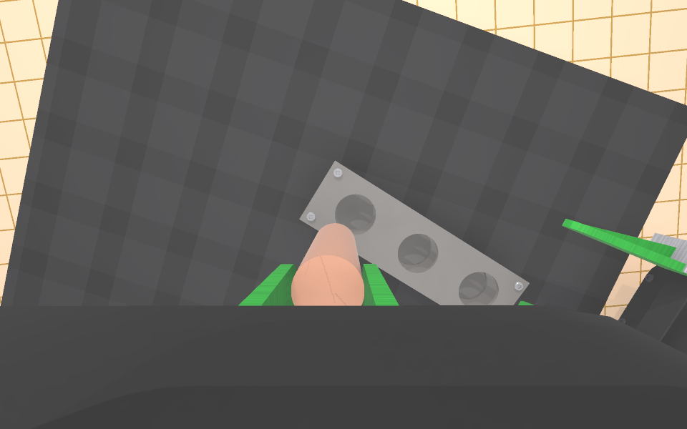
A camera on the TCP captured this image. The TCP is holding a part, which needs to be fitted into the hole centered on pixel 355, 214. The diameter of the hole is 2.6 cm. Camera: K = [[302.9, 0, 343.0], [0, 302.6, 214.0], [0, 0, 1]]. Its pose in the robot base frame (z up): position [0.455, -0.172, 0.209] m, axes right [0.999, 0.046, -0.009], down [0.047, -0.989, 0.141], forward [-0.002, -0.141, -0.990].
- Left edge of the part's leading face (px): [314, 243]
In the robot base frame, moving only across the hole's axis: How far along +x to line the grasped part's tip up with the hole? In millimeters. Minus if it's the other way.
11.6
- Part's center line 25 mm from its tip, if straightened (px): [333, 254]
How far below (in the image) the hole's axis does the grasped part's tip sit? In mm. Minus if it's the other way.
14.6
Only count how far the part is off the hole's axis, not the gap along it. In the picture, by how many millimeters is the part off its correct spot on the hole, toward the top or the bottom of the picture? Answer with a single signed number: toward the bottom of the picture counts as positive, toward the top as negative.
+14.6 mm
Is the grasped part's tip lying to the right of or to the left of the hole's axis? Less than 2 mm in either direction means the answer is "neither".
Left
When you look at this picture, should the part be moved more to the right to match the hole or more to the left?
right
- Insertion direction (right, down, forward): [0.01, -0.14, 0.99]
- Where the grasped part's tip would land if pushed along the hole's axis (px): [335, 237]
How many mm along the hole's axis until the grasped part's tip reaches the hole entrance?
Hard to tell when looking along the axis: probably 1 to 21 mm. A look from the side would settle it.
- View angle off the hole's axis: 8°
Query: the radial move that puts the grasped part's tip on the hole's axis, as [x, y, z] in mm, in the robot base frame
[11.6, 15.2, 0.0]
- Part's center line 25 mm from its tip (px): [333, 252]
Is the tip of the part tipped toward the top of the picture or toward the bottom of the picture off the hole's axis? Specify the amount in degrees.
2° down
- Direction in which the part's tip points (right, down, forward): [0.00, -0.10, 1.00]
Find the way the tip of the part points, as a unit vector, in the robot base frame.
[-0.01, -0.04, -1.00]
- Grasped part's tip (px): [335, 243]
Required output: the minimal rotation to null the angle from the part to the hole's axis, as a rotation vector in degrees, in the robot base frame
[2, 0, 0]
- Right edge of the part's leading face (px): [355, 243]
